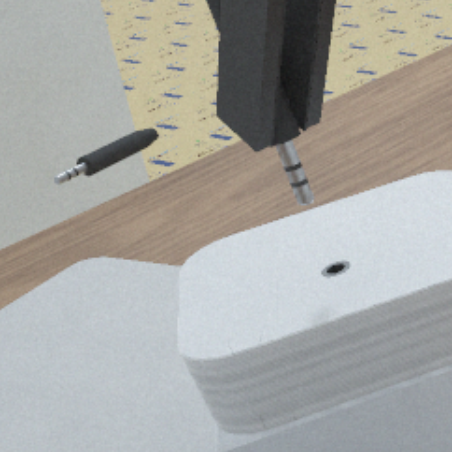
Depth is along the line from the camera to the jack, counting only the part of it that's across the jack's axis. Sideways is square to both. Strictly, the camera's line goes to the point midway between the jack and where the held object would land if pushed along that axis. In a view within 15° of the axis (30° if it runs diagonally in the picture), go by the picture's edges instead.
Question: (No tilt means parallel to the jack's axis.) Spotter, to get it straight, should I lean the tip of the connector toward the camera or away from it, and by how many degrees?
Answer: Away from the camera, 6°

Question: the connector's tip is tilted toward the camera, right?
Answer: yes

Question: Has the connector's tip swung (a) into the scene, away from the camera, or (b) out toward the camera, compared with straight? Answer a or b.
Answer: b

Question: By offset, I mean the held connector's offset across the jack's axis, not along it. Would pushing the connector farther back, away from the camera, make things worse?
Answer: No
